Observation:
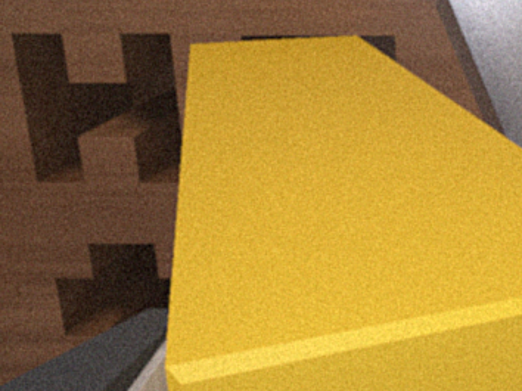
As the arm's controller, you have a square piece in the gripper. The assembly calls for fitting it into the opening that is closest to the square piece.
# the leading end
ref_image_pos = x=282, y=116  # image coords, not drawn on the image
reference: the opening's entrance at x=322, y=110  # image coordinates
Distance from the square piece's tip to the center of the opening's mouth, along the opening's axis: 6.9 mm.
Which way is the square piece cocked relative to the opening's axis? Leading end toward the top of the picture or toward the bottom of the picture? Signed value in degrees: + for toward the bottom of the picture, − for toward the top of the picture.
0
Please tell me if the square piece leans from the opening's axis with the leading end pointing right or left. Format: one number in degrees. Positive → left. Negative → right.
21
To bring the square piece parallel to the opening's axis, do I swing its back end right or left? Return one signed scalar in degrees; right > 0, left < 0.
-21
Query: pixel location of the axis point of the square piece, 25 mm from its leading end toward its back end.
x=293, y=143
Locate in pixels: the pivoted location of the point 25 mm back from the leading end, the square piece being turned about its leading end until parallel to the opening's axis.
x=252, y=145
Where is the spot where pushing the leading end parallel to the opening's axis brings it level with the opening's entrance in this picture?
x=288, y=109
